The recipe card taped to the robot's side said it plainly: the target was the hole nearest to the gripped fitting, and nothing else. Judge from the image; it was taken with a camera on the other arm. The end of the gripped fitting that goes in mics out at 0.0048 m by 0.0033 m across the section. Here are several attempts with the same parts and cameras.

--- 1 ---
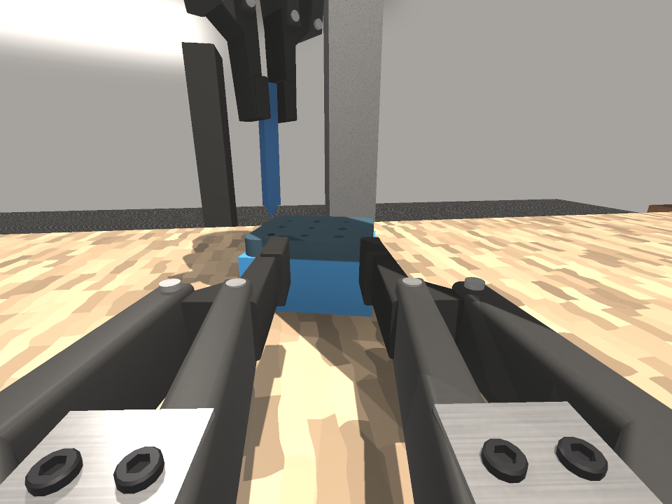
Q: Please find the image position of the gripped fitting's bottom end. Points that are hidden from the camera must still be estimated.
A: (272, 214)

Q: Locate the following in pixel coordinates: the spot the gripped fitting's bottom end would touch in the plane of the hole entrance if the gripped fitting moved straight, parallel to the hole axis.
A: (273, 233)

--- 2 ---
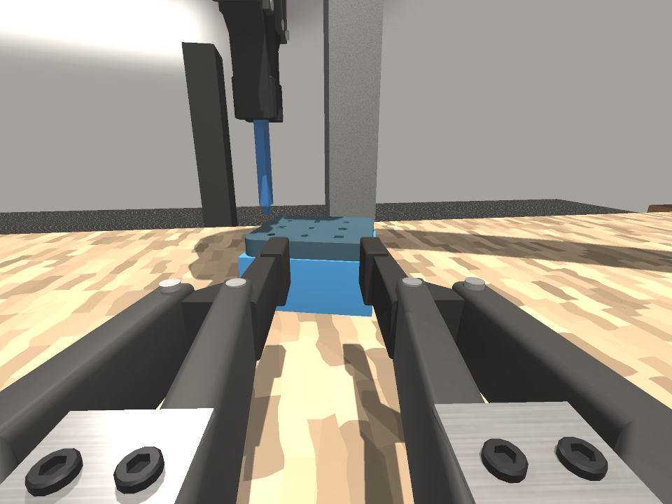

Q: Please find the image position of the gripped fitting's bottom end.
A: (267, 214)

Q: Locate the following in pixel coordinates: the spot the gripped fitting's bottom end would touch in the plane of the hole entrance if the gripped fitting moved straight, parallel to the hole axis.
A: (268, 232)

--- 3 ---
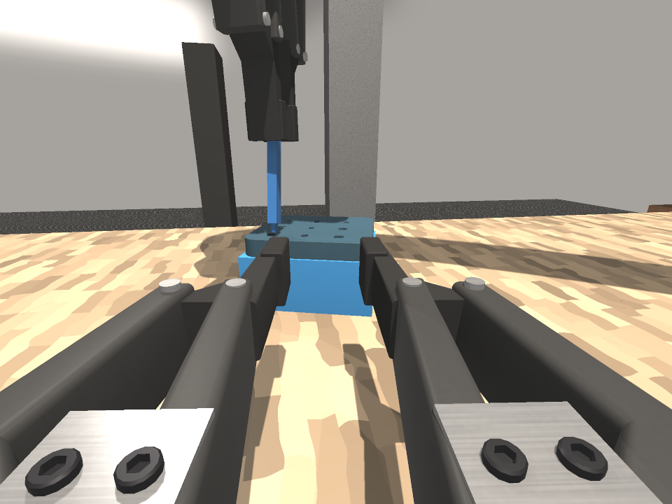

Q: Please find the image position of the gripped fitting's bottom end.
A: (274, 232)

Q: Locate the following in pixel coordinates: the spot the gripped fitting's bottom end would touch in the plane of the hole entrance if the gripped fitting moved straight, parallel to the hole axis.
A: (274, 235)
